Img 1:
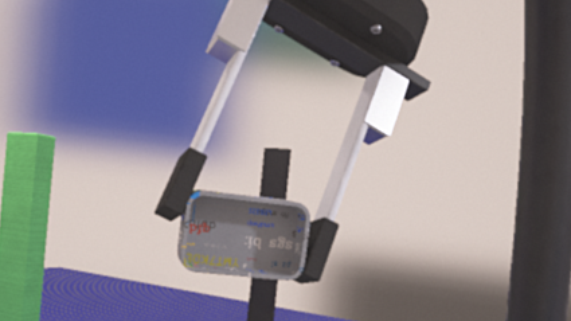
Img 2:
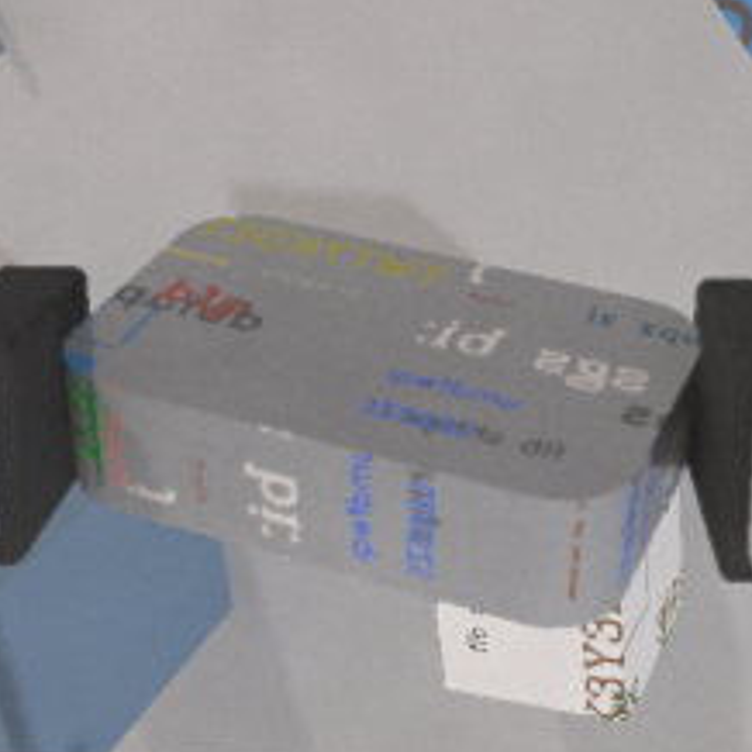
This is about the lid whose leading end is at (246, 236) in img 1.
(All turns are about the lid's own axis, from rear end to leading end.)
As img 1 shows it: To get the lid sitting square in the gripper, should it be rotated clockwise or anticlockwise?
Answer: clockwise

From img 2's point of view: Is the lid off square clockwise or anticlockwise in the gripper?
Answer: clockwise
